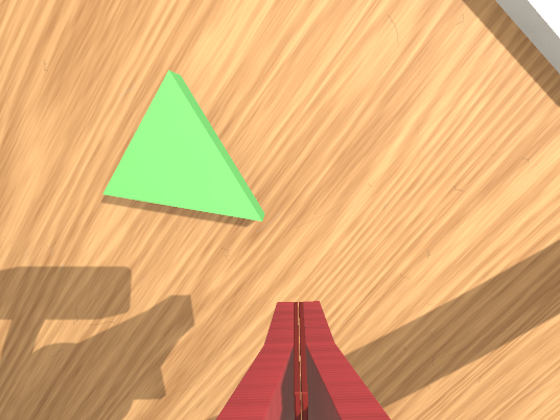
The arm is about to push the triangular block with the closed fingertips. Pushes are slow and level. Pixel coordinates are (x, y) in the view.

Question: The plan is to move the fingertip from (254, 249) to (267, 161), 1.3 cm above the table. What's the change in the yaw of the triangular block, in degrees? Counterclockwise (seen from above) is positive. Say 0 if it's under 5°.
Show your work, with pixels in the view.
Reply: In the view, it goes mostly up.
The center of mass is at (184, 164).
The push's line passes right of the center of mass.
Pushing up, right of the center of mass, turns it counterclockwise.
Answer: 42
